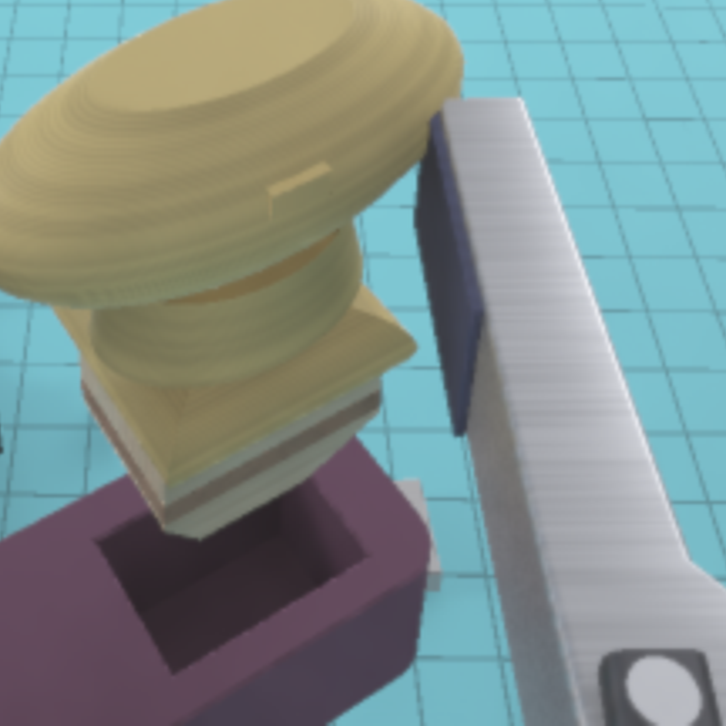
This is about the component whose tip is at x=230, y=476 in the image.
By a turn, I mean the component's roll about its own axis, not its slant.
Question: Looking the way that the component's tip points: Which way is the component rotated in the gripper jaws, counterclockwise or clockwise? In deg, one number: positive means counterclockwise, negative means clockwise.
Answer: +30.5
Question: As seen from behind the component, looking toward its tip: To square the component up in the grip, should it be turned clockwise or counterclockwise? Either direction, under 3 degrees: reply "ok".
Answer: clockwise
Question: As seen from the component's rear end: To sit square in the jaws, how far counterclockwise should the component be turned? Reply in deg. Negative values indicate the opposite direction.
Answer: -30.5
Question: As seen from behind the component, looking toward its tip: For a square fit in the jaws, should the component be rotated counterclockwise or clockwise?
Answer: clockwise
